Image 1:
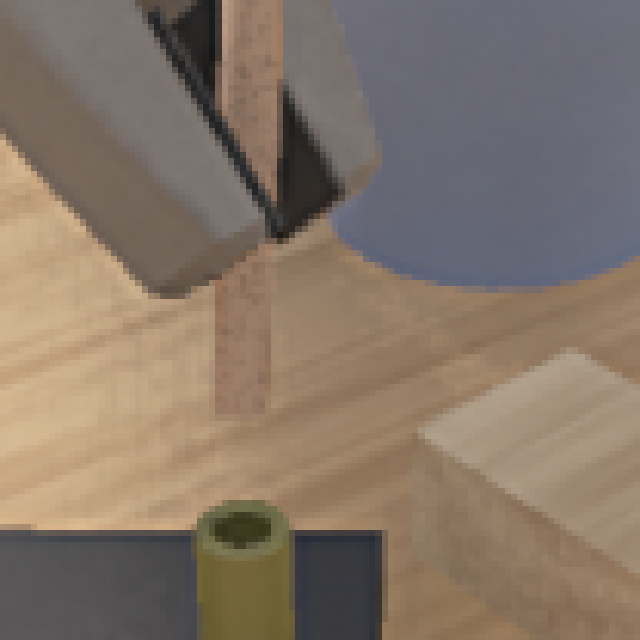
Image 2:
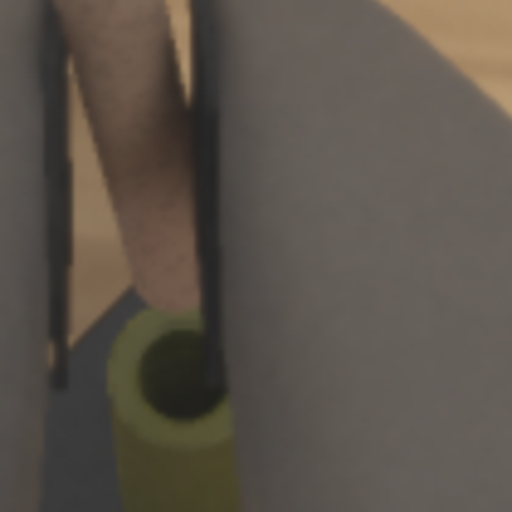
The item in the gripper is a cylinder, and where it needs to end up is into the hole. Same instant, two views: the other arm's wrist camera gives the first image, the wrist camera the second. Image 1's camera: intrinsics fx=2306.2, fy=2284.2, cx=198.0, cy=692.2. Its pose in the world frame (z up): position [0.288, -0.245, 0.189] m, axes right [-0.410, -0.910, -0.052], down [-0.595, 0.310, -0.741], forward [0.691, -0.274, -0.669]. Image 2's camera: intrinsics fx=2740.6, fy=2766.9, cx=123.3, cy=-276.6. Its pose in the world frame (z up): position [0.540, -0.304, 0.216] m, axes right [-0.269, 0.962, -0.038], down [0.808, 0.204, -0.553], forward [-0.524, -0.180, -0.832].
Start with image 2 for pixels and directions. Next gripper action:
Swing the cylinder's top 4° to the right, pivoting on its lower end. Move the cylinder 1 mm toward the viewer. Then slide it straight in.

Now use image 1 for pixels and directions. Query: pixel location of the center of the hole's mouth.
(242, 526)

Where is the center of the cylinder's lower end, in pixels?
(240, 404)

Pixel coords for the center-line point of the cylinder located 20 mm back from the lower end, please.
(245, 236)

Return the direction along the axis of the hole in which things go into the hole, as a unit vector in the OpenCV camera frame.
[0.05, 0.74, 0.67]

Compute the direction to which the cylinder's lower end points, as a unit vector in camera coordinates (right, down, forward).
[-0.01, 0.77, 0.64]

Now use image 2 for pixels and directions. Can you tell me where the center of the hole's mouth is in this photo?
(184, 371)

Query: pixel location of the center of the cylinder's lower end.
(177, 268)

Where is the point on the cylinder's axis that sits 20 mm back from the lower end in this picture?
(143, 133)

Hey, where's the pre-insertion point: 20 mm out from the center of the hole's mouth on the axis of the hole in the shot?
(177, 258)

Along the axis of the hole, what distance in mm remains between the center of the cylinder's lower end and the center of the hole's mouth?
17 mm

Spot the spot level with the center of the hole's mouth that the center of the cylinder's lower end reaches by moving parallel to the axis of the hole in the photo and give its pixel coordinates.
(182, 363)

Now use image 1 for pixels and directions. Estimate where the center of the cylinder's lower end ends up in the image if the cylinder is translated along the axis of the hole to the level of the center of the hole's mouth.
(246, 528)

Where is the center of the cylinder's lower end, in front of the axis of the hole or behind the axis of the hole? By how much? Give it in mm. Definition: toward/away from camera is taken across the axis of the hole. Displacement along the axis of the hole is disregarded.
0 mm
